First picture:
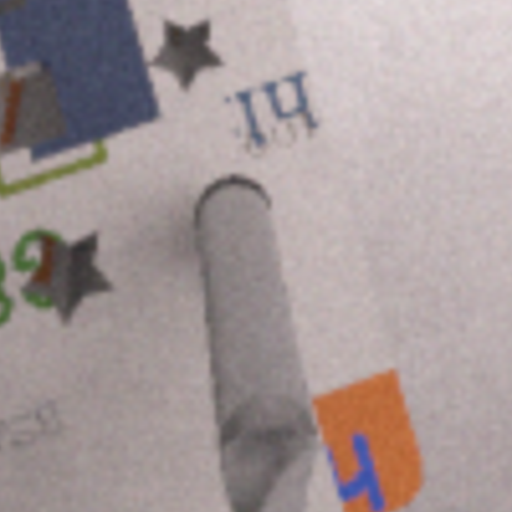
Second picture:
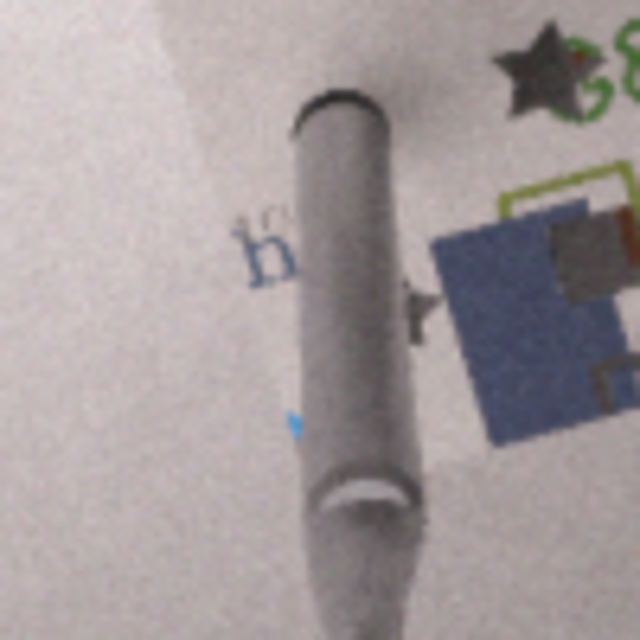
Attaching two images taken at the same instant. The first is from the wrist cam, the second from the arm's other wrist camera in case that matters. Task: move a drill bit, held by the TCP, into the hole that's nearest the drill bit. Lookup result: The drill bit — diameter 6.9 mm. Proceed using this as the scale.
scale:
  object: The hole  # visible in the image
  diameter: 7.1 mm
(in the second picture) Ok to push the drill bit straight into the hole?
Yes. It's lined up and straight, so push it straight in.
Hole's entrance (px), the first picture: [233, 215]
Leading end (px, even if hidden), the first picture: [233, 221]
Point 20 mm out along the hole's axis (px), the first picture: [250, 334]
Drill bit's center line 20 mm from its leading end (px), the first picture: [252, 342]
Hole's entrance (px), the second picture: [340, 133]
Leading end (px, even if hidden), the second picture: [341, 141]
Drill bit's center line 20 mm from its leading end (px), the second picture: [354, 344]
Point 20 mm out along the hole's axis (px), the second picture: [354, 333]
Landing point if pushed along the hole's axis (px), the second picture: [341, 132]
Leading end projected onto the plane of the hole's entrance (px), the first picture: [232, 215]
